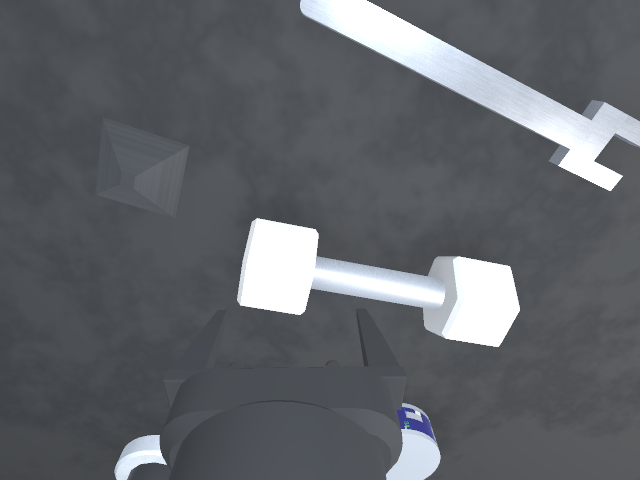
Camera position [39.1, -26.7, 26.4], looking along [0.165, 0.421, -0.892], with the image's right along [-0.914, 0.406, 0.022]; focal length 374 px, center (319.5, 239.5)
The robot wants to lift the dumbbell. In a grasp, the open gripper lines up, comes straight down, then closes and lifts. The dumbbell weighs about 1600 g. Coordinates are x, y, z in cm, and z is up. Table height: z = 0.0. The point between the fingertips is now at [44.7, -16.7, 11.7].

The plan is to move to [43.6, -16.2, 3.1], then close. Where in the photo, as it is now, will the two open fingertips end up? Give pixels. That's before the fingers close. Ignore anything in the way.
[268, 235] and [359, 235]

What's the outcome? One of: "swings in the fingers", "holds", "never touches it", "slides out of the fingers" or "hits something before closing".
hits something before closing
